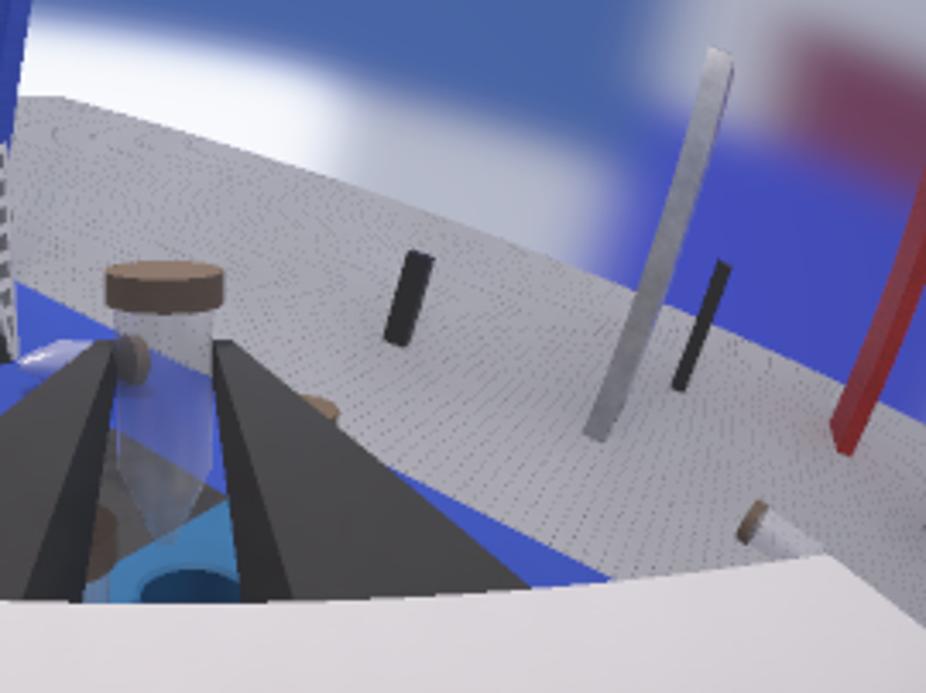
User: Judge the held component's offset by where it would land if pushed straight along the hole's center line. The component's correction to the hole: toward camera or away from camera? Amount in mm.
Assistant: Away from camera, 3.5 mm.
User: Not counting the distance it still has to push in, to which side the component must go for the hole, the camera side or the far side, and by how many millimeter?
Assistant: To the far side, 3.5 mm.
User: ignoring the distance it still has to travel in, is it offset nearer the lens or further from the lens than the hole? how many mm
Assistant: nearer the lens, 3.5 mm
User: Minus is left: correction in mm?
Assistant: 5.7 mm
